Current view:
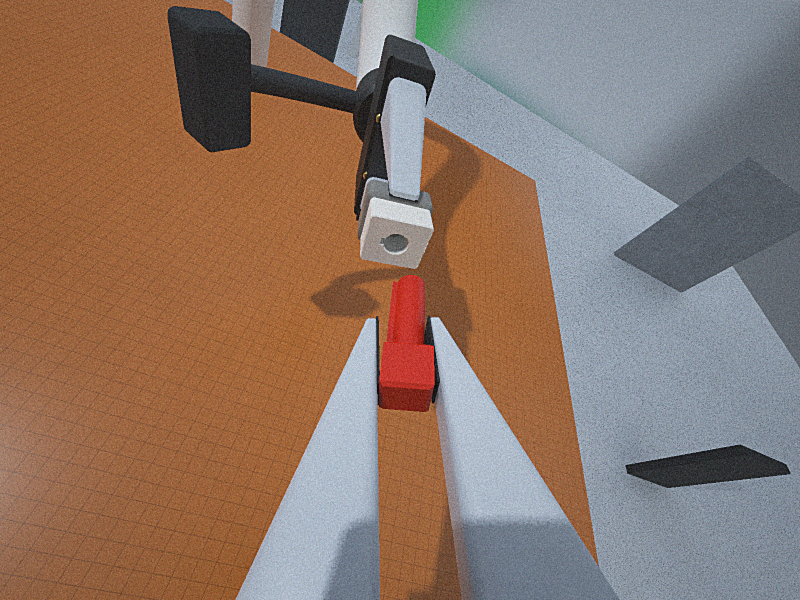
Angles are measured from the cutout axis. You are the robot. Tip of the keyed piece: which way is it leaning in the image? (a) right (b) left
a
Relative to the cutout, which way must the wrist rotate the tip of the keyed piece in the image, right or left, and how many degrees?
Left, 6.5 degrees
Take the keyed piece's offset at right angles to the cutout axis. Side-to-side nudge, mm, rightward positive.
-4.4 mm
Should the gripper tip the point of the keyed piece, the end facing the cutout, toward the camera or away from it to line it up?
Toward the camera
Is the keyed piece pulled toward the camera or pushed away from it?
pulled
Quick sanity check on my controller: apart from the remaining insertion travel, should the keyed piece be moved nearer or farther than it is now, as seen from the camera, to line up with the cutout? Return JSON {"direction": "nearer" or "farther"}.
{"direction": "farther"}
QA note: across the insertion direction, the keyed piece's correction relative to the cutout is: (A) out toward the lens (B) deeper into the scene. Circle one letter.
B
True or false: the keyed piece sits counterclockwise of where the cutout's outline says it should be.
True.
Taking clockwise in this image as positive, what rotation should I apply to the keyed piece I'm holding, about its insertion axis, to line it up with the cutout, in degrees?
+13.9°
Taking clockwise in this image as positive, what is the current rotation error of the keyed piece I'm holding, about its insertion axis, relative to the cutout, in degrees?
-13.9°
